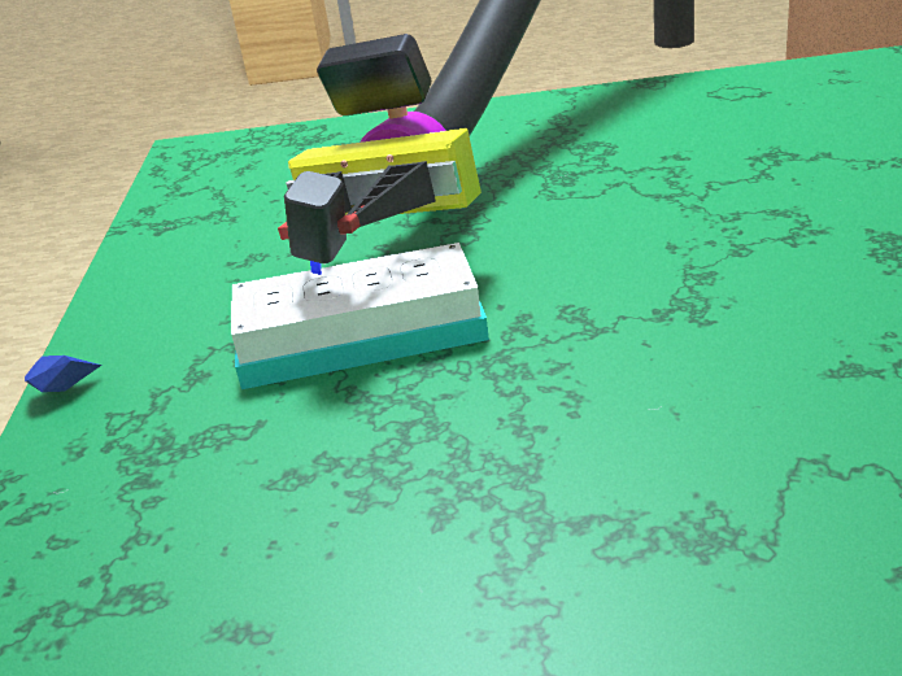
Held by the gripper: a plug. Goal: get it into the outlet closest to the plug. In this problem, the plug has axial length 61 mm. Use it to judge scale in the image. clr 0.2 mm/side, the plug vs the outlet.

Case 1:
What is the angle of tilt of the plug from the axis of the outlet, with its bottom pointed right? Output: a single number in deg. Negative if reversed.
-5.3
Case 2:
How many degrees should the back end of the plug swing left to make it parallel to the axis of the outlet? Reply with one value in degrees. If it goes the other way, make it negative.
5.3
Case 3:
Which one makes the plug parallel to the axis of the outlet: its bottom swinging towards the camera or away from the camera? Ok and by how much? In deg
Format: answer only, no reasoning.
towards, 14.7 degrees
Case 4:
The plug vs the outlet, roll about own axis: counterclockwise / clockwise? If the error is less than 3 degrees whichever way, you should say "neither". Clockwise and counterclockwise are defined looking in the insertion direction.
clockwise
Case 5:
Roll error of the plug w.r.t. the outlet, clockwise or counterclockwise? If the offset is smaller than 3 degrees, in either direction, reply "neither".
clockwise
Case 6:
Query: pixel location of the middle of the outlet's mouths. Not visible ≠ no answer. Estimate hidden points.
(323, 288)
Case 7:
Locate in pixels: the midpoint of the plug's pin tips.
(320, 267)
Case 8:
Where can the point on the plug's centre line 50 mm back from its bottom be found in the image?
(314, 202)
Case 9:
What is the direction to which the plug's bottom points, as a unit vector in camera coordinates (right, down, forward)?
[-0.06, 0.70, 0.71]
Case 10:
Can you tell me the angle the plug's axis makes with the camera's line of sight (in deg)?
48.4 degrees
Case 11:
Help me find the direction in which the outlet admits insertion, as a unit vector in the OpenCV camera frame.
[0.09, 0.84, 0.54]
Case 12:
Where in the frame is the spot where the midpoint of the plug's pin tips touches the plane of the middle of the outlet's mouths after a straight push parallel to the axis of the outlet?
(325, 288)
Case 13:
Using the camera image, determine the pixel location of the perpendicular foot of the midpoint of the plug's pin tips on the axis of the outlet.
(318, 267)
